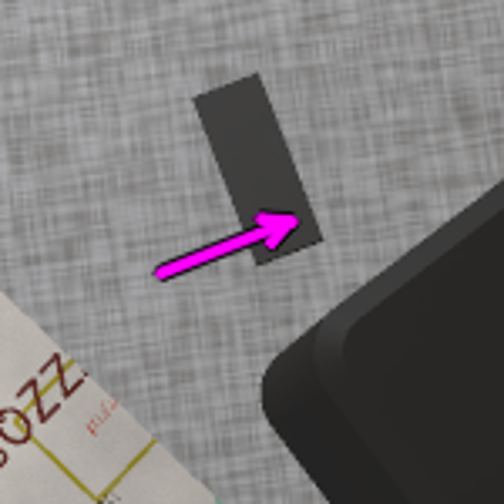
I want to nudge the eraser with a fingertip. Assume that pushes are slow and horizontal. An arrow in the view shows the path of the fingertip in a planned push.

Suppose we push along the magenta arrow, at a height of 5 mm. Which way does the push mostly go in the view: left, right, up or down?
right

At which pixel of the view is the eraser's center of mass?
[258, 170]

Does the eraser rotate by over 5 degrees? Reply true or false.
true
